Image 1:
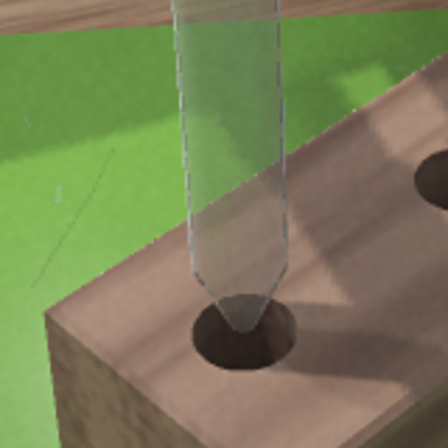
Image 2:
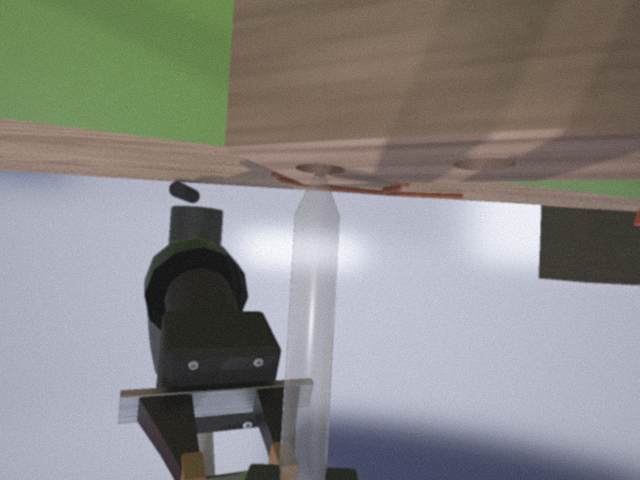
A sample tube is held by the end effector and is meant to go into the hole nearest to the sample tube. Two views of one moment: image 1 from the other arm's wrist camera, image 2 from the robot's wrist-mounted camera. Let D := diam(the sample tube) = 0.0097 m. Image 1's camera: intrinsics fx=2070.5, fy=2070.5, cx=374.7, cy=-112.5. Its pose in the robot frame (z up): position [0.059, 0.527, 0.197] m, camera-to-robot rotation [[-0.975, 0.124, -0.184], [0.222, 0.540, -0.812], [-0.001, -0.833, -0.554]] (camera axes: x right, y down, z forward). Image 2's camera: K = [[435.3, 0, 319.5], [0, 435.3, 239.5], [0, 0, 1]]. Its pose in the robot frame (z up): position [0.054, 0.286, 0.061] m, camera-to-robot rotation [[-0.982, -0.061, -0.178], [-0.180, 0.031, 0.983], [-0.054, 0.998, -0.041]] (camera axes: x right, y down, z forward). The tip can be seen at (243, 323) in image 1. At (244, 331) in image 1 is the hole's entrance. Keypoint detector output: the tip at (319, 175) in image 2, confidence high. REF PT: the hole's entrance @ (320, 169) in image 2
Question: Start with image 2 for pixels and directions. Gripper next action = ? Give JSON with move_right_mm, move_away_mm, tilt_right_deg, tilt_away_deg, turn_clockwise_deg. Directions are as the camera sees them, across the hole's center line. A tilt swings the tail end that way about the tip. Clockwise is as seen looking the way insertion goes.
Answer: {"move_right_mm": 0.1, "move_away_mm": -0.1, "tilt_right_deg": 0, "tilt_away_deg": 0, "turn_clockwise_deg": 0}
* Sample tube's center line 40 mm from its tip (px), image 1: (226, 9)
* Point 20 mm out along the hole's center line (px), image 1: (237, 184)
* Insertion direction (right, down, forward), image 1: [0.00, 0.83, 0.55]
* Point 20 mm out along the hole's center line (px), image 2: (315, 262)
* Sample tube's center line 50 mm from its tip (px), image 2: (306, 412)
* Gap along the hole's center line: 1.3 mm
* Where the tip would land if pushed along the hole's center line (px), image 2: (319, 169)
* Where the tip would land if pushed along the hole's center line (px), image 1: (243, 332)
